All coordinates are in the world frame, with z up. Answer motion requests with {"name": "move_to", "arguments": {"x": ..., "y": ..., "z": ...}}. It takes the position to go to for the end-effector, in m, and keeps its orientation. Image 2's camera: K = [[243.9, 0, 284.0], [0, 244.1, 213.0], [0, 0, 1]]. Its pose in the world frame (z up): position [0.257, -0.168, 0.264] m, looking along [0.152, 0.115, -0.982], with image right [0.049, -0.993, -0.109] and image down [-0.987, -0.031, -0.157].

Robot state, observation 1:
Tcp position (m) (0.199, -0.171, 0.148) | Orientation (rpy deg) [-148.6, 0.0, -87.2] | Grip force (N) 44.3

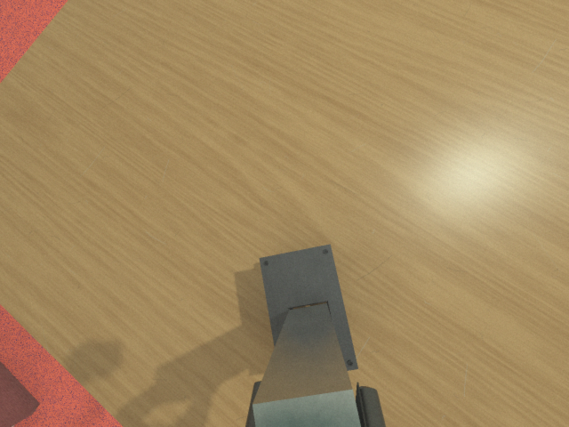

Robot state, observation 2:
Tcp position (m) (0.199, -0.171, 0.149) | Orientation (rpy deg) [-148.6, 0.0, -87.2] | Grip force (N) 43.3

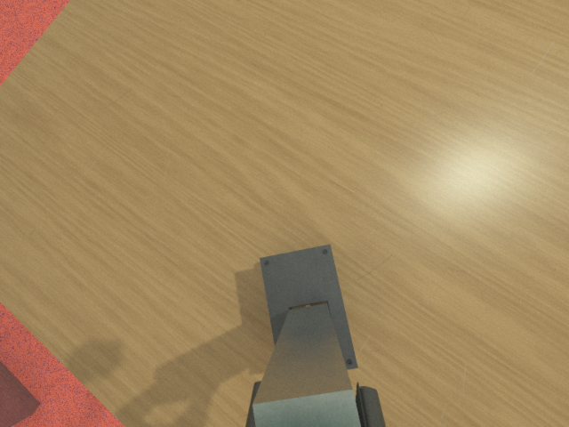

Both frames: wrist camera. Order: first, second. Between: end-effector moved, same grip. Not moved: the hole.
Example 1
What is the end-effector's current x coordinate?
0.199
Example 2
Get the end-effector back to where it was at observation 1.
{"name": "move_to", "arguments": {"x": 0.199, "y": -0.171, "z": 0.148}}
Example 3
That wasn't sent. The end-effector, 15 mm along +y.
{"name": "move_to", "arguments": {"x": 0.199, "y": -0.156, "z": 0.149}}
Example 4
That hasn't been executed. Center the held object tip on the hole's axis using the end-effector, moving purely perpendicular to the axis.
{"name": "move_to", "arguments": {"x": 0.199, "y": -0.171, "z": 0.149}}
